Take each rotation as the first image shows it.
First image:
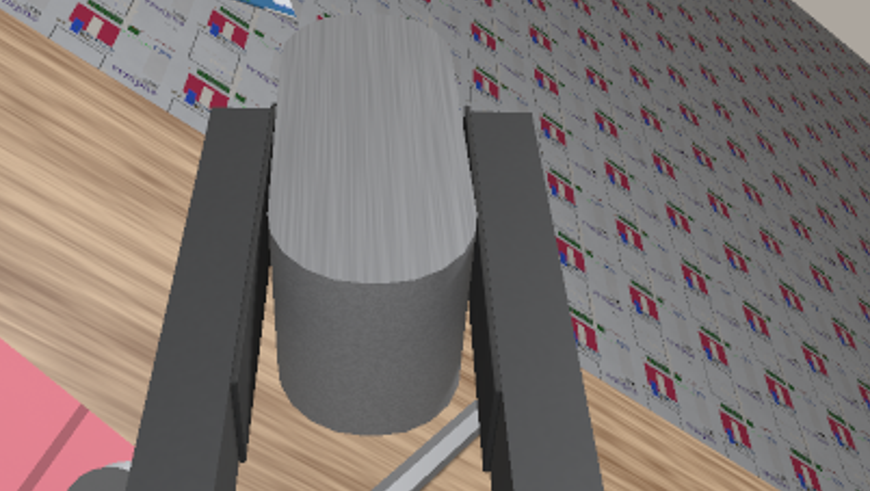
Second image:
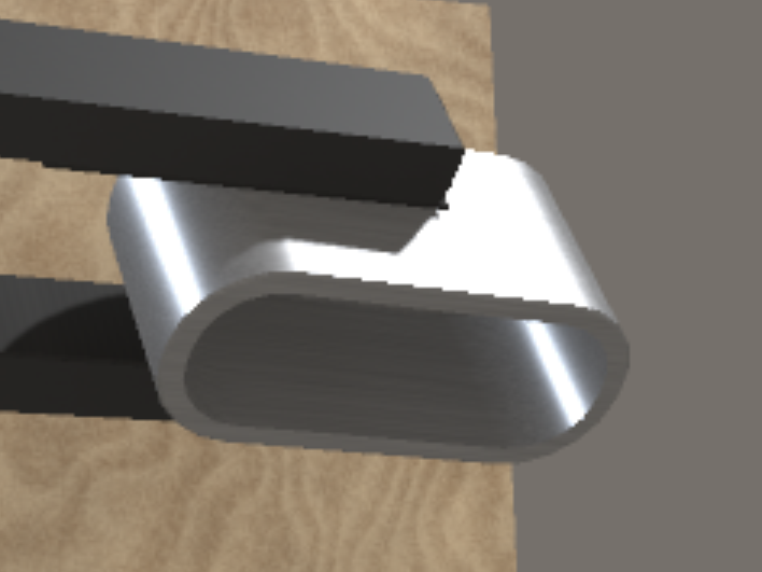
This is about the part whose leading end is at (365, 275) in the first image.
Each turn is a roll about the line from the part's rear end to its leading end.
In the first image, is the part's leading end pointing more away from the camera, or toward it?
away
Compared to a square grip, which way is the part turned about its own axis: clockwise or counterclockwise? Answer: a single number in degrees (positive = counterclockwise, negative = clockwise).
2
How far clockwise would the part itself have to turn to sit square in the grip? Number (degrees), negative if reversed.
2
